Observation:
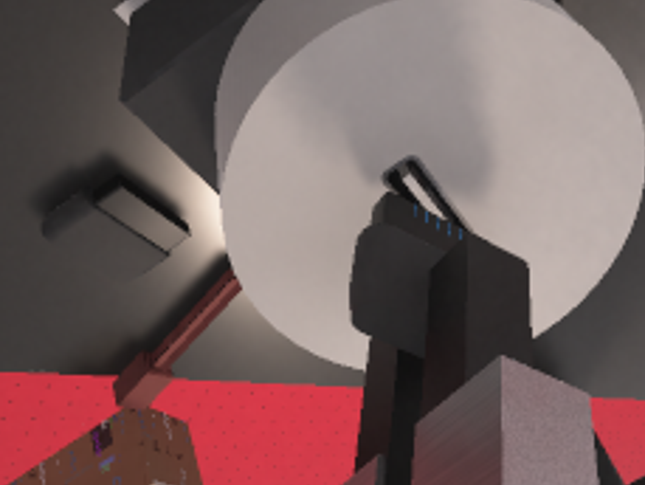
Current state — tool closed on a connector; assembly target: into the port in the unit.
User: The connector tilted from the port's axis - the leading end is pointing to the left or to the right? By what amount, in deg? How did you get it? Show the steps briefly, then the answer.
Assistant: Leading end at (446, 233)
10 mm back along its center line: (444, 268)
If it were straight, that would be at (458, 260)
The difference has a component of 15.8 px to the left
At about 4.92 px/mm, that's 15.8 / 4.92 = 3.2 mm
Its tail end leans asin(3.2 / 10) = 19° that way, so its leading end points to the right
Answer: right, 19 degrees
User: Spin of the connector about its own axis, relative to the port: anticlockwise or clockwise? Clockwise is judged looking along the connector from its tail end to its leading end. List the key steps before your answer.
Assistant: Across its leading end, its midline runs from (379, 199) to (507, 265)
Matched to the port, that would run from (404, 181) to (483, 279)
So it's rolled about 26° anticlockwise
Answer: anticlockwise
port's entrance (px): (440, 220)
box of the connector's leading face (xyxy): [370, 188, 517, 273]
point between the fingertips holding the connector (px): (445, 295)
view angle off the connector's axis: 44 degrees
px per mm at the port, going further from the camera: 3.8
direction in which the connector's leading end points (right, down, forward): [0.00, -0.77, 0.63]
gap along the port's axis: 5.4 mm
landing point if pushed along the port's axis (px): (440, 220)
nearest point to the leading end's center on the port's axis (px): (446, 233)
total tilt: 19 degrees
